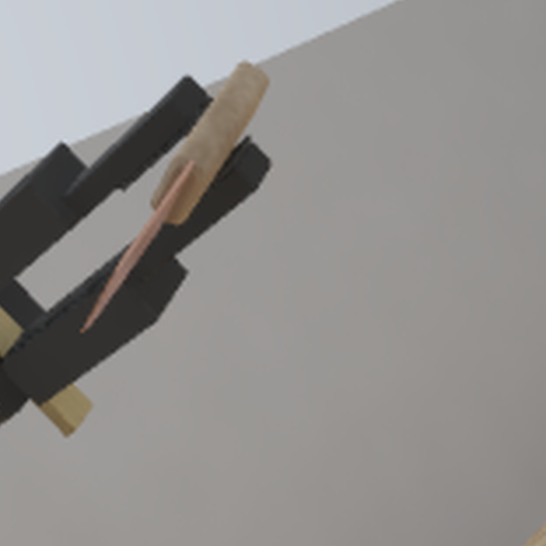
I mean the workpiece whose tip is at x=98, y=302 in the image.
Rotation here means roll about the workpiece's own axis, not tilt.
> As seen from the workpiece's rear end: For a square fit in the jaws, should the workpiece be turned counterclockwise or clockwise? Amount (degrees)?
17° counterclockwise
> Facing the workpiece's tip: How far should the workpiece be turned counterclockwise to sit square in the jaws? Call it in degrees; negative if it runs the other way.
-17
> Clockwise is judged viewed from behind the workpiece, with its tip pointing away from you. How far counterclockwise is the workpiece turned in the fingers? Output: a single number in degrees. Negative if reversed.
-17
